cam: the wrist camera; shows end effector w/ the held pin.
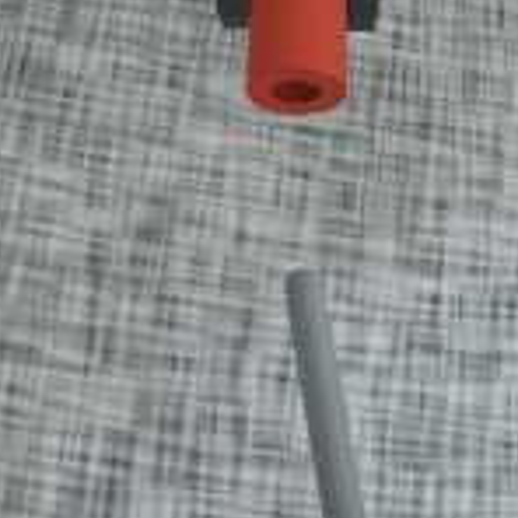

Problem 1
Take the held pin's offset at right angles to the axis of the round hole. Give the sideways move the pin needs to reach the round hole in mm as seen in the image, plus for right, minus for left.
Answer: -1.2 mm
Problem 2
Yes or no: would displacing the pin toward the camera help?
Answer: Yes
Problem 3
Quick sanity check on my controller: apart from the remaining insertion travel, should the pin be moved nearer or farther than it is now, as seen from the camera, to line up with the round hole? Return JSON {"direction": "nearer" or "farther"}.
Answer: {"direction": "nearer"}
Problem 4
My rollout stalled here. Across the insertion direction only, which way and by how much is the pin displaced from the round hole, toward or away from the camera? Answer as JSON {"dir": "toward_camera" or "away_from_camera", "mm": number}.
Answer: {"dir": "away_from_camera", "mm": 3.6}
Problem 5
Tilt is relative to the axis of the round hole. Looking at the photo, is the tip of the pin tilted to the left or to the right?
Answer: To the left.
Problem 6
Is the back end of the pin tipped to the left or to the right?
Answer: right
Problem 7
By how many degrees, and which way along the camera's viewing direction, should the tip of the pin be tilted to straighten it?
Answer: 6° away from the camera
